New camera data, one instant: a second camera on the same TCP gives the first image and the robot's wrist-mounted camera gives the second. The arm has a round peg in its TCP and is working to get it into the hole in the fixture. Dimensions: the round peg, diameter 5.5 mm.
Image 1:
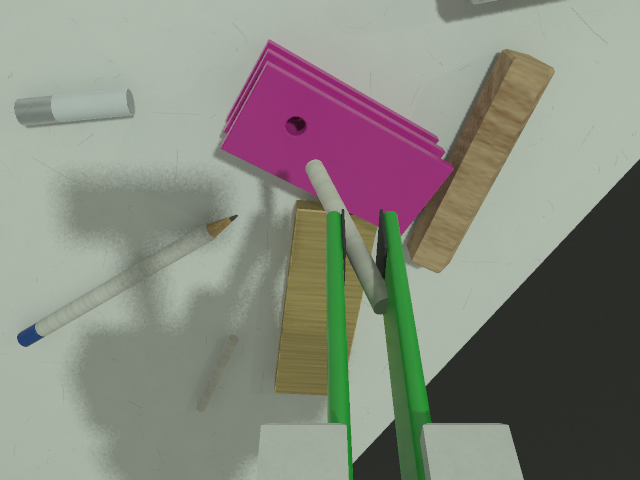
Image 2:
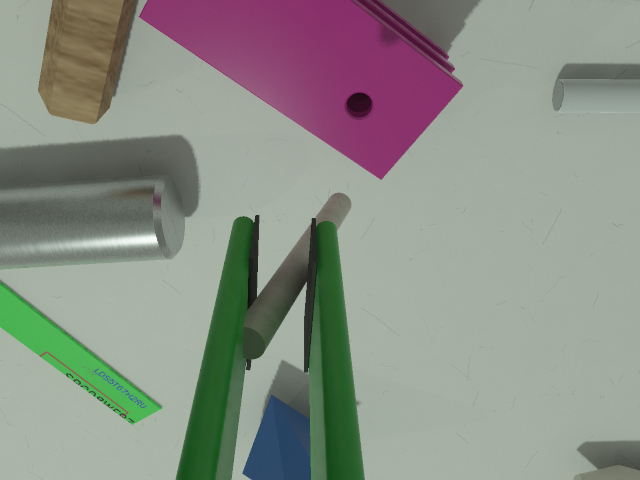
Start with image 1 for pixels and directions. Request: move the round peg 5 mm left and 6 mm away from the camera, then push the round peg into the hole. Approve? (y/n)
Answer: No. Tilt the round peg's tail end 13 degrees left and 9 degrees towards the camera, pivoting on its tip. Then make that move, and slide it straight in.
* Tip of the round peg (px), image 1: (314, 167)
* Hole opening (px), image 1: (295, 126)
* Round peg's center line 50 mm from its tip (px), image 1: (373, 284)
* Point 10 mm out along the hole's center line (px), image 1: (296, 138)
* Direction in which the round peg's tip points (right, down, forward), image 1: [-0.29, -0.64, 0.71]
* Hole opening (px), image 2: (359, 105)
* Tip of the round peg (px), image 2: (339, 204)
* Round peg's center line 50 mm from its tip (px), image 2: (264, 316)
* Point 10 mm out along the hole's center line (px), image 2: (360, 119)
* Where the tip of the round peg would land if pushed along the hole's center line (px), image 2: (340, 125)
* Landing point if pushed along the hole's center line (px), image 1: (308, 110)
